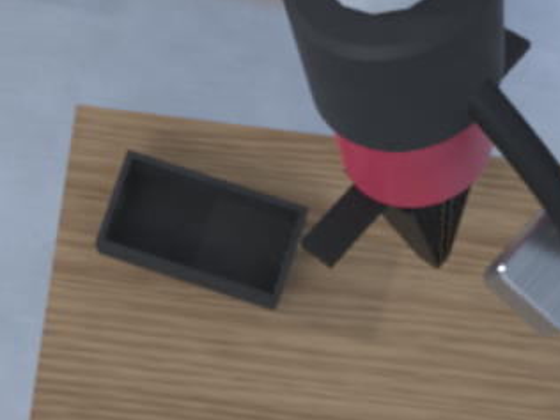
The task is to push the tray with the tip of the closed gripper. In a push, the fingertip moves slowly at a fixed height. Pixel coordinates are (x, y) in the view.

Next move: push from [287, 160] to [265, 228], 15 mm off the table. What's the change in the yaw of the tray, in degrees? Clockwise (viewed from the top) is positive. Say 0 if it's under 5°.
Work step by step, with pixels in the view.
In the view, it goes mostly down.
The center of mass is at [201, 232].
The push's line passes right of the center of mass.
Pushing down, right of the center of mass, turns it clockwise.
Answer: 18
